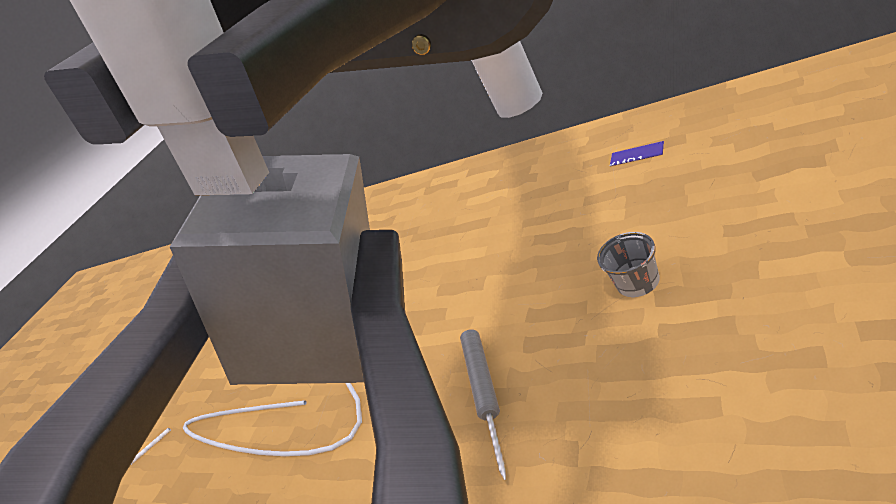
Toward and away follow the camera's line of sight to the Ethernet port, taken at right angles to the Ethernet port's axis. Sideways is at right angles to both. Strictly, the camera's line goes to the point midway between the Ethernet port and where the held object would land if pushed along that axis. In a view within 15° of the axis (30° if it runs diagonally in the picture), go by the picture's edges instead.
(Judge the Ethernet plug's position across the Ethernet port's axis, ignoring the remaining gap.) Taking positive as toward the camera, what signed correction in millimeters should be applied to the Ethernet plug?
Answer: -13 mm
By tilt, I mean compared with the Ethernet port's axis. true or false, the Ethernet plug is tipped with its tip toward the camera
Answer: true
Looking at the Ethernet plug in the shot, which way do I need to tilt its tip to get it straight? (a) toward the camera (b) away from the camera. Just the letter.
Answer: b
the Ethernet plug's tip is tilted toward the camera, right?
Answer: yes
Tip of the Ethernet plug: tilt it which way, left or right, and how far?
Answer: 7.5° to the left
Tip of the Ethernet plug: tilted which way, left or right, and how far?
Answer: 7.5° to the right
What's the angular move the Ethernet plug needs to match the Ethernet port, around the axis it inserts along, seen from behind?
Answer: 12.1 degrees counterclockwise
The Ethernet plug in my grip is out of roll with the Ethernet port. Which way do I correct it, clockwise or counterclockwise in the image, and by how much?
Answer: Counterclockwise, by 12.1°.
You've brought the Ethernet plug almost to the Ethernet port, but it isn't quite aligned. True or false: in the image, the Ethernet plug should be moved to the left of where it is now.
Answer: False
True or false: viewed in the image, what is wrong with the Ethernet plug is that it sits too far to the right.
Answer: False
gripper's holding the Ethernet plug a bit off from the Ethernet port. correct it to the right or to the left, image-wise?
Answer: to the right
